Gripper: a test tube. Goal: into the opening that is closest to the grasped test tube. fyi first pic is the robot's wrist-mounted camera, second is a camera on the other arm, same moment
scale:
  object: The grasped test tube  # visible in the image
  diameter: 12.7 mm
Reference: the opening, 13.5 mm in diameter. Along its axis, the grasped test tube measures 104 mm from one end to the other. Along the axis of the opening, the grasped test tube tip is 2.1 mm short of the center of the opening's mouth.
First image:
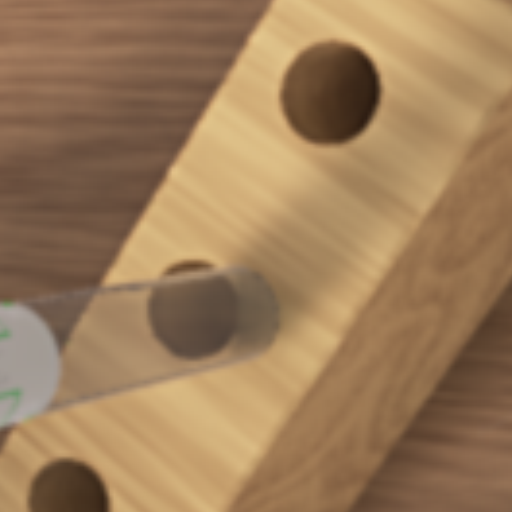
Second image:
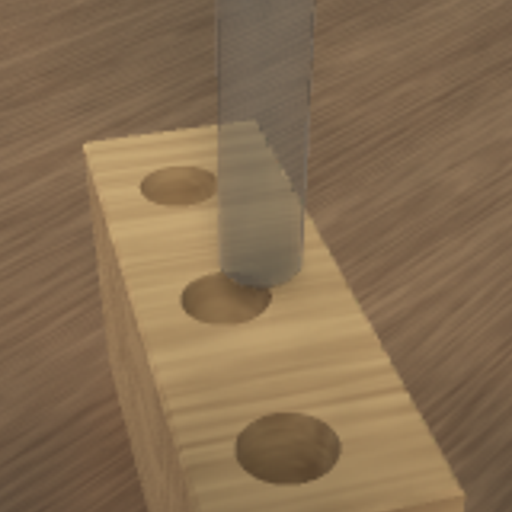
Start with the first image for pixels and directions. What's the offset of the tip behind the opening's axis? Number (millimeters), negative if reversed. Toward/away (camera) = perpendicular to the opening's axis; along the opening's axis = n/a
-7
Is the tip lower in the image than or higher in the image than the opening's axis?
Lower
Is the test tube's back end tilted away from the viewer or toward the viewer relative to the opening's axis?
Away
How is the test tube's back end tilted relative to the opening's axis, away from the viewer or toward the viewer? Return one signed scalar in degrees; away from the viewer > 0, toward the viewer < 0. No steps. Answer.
2
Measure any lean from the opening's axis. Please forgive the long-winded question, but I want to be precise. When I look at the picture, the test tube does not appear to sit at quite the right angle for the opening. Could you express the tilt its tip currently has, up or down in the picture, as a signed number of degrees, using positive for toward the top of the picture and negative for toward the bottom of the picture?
+4°
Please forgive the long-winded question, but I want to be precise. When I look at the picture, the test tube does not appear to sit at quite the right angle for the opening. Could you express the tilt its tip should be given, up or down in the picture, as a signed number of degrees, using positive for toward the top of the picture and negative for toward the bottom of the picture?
-4°
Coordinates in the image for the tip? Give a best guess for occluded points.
(238, 313)
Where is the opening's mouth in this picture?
(192, 309)
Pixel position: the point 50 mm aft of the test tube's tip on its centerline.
(20, 360)
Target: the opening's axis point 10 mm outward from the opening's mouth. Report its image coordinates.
(156, 311)
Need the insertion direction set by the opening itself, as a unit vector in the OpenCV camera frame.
[0.61, -0.02, 0.79]
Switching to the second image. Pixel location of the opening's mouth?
(225, 297)
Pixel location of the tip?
(260, 264)
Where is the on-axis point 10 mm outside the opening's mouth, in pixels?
(223, 241)
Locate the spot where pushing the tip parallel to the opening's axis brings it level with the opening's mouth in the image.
(260, 275)
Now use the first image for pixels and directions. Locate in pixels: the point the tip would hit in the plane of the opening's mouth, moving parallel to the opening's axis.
(245, 313)
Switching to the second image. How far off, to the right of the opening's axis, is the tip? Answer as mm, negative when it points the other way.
5
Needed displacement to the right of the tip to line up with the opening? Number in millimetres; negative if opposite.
-5
